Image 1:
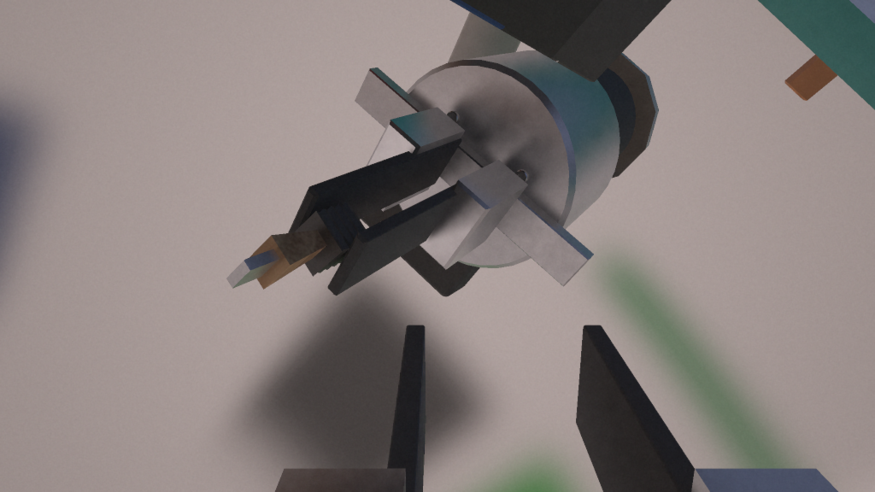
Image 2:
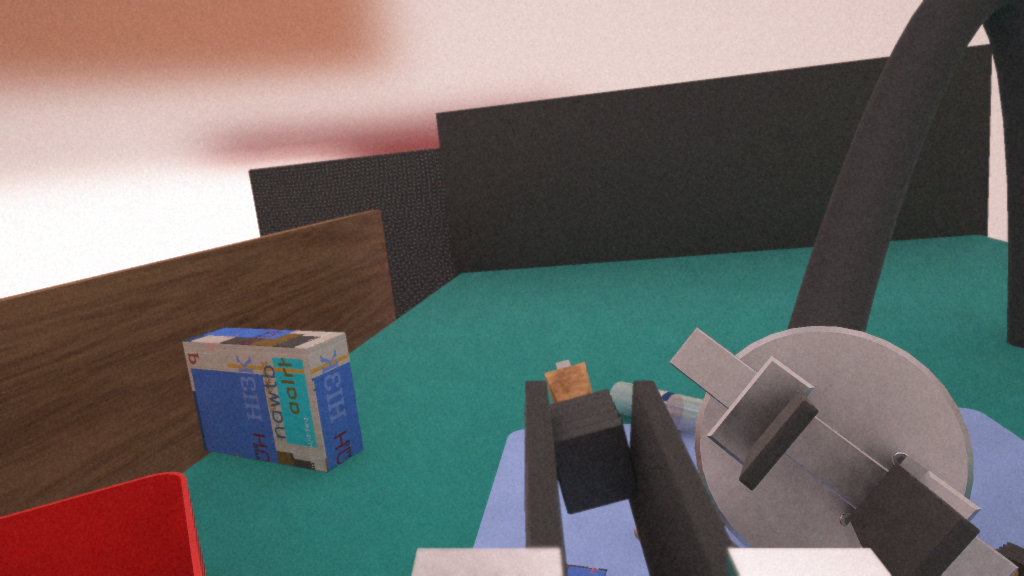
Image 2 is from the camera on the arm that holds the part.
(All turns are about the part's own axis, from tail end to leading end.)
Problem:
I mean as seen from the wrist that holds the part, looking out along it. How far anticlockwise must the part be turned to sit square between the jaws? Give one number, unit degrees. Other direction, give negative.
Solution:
-15.3
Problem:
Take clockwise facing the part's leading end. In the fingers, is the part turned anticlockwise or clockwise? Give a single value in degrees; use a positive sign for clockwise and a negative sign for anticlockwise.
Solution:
15.3
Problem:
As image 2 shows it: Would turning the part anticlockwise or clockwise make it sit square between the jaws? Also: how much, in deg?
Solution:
Clockwise, 15.3°
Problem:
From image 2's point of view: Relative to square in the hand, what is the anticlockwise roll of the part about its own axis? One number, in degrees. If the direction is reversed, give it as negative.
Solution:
15.3
